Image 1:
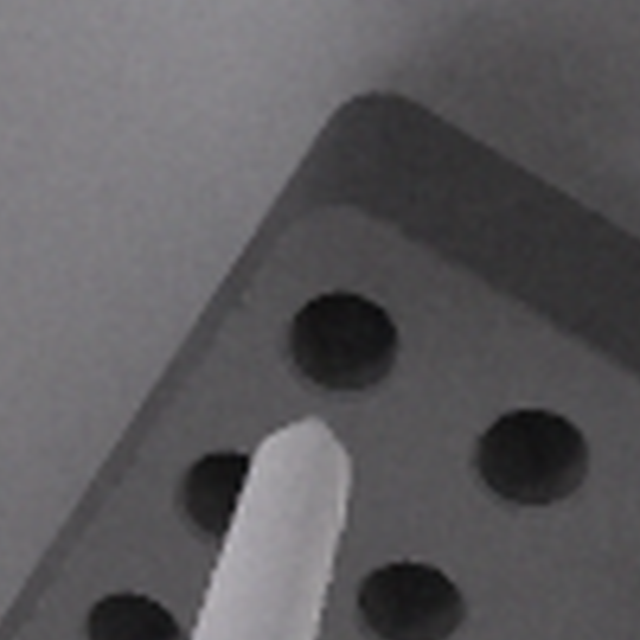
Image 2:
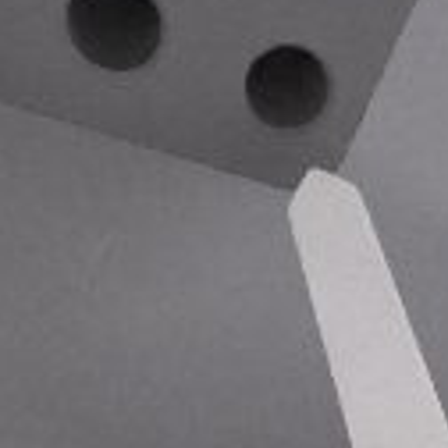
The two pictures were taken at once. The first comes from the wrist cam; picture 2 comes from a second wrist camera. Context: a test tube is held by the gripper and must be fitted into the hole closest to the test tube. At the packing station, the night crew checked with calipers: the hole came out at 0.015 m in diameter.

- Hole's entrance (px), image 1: (342, 346)
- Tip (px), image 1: (314, 428)
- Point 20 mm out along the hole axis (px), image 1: (322, 416)
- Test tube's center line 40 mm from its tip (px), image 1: (260, 617)
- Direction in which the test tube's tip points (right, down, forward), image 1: [0.25, -0.43, 0.87]
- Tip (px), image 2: (315, 176)
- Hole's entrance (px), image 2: (288, 91)
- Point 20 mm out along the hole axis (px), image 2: (306, 146)
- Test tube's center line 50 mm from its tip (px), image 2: (381, 381)
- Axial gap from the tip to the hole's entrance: 26.5 mm
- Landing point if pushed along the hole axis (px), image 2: (290, 100)
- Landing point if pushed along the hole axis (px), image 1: (341, 334)

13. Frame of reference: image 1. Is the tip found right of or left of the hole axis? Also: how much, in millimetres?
Left, 0.5 mm

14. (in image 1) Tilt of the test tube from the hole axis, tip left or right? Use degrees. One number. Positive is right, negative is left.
0

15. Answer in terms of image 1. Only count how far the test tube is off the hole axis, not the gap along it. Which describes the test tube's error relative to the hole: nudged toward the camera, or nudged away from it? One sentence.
It's nudged toward the camera.

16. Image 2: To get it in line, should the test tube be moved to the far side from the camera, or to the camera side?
To the camera side, 1.7 mm.

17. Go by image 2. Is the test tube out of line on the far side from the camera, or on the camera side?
On the far side from the camera, 1.7 mm.

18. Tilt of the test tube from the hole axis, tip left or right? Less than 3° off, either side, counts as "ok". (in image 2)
ok
